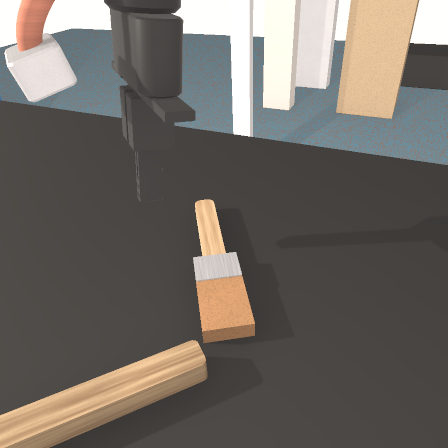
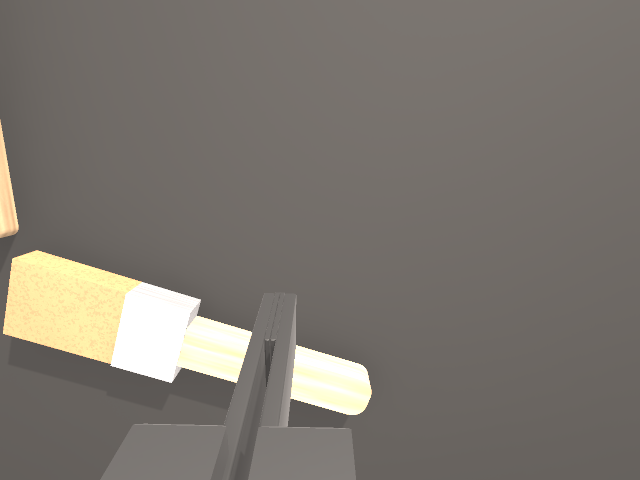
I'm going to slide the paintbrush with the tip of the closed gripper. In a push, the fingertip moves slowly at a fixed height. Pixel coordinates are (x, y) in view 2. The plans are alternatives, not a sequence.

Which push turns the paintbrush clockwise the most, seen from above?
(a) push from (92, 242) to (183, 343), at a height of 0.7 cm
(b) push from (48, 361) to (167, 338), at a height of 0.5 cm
(b)
